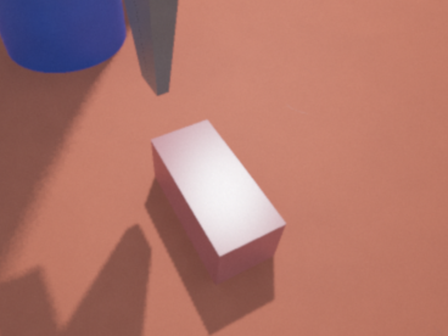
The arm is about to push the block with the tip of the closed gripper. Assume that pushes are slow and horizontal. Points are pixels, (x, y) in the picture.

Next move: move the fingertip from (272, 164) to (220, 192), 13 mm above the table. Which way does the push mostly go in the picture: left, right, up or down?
left

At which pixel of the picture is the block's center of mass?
(211, 196)

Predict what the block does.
It slides along with almost no turn.
